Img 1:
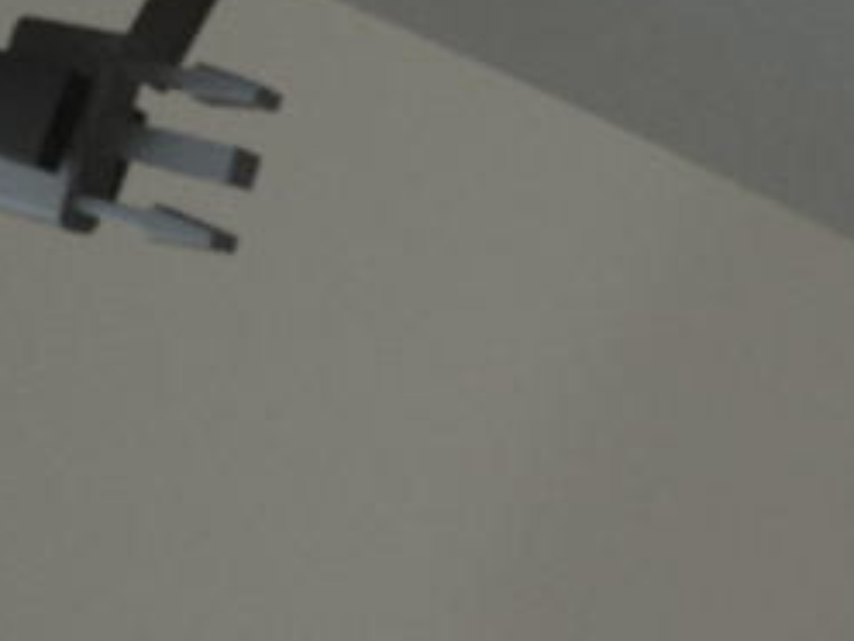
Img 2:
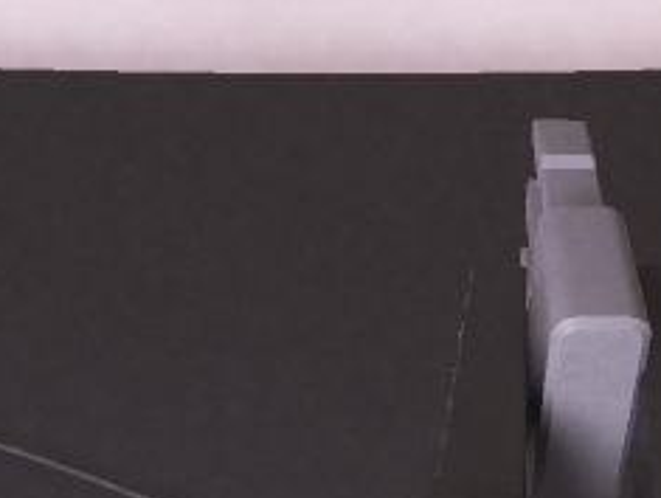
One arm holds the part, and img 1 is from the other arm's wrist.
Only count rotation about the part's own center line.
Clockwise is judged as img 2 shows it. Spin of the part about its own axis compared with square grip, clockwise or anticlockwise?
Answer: clockwise
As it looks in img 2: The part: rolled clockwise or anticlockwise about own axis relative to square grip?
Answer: clockwise
